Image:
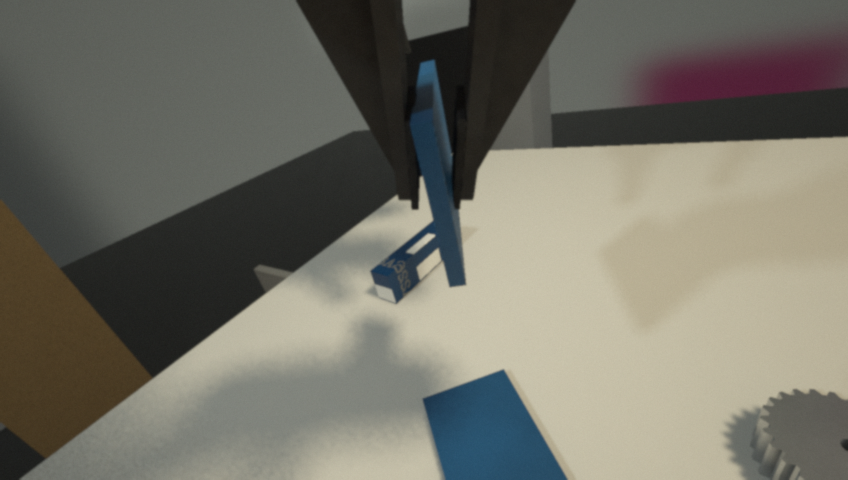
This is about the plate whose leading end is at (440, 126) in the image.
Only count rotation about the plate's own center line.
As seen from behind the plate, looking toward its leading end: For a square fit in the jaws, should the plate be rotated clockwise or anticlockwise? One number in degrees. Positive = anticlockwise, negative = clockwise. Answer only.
-11
